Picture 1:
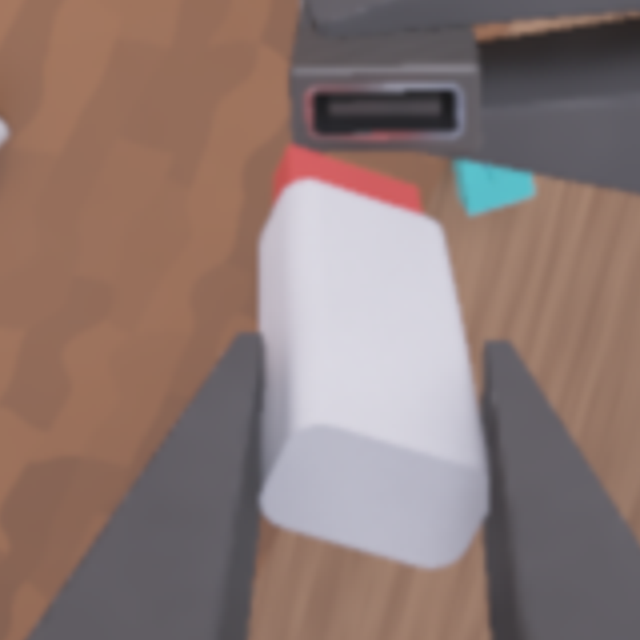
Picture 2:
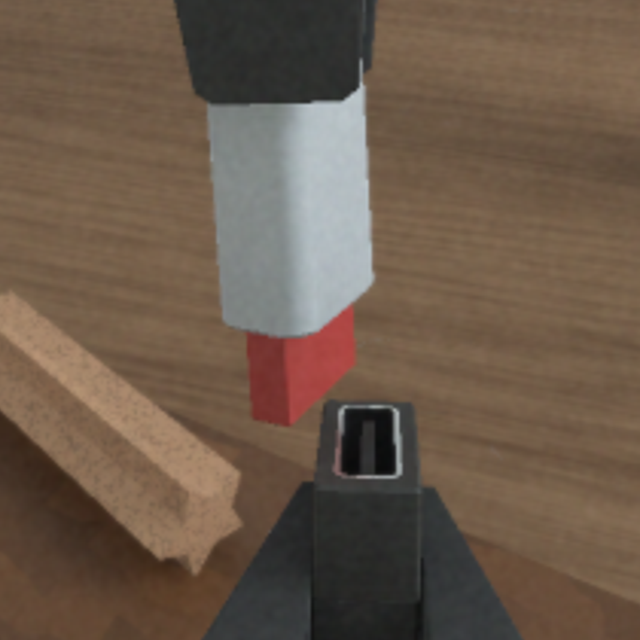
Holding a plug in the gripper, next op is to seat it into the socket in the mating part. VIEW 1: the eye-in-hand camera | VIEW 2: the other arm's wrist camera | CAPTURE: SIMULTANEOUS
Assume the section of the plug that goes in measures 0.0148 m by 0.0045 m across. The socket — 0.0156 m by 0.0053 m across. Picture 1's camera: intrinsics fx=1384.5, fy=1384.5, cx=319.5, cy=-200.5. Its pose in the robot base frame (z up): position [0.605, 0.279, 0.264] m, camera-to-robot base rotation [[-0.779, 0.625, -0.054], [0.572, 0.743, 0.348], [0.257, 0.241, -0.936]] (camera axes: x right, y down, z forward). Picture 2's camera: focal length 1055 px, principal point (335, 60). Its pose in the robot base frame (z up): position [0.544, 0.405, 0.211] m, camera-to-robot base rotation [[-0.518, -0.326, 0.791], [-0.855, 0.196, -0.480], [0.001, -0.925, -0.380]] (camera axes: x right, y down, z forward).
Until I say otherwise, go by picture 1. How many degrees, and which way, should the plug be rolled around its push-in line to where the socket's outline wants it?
25° counterclockwise.

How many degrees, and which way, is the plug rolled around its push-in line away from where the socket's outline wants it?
25° clockwise.

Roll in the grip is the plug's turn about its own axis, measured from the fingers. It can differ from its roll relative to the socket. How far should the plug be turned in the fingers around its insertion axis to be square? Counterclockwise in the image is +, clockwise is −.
22°

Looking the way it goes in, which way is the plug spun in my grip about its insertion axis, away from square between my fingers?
Clockwise

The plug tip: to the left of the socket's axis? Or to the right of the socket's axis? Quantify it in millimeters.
Left, 3.7 mm

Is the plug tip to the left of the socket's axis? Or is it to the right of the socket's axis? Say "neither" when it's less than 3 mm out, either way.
Left

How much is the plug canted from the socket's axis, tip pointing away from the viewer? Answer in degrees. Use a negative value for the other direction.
-3

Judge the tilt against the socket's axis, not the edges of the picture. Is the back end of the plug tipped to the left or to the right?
right

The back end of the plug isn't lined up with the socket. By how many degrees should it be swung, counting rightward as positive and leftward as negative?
-6°

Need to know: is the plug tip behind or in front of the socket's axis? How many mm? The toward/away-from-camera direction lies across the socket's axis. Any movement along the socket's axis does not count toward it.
Behind, 6.8 mm

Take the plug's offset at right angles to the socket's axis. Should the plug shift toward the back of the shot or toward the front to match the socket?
Toward the front
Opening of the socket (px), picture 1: (384, 111)
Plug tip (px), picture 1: (346, 182)
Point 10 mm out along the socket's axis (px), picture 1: (383, 160)
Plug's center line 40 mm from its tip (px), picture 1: (376, 481)
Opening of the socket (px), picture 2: (368, 439)
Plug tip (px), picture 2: (306, 391)
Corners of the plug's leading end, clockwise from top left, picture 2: (249, 420), (320, 357), (357, 364), (289, 429)
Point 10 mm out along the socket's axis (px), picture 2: (370, 341)
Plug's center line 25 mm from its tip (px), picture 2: (292, 156)
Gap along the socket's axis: 3.1 mm
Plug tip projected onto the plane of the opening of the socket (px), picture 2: (305, 419)
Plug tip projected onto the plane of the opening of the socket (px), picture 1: (347, 167)

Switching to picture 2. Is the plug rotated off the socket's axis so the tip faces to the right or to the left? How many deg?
Right, 4 degrees

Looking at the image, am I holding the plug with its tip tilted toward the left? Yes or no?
No
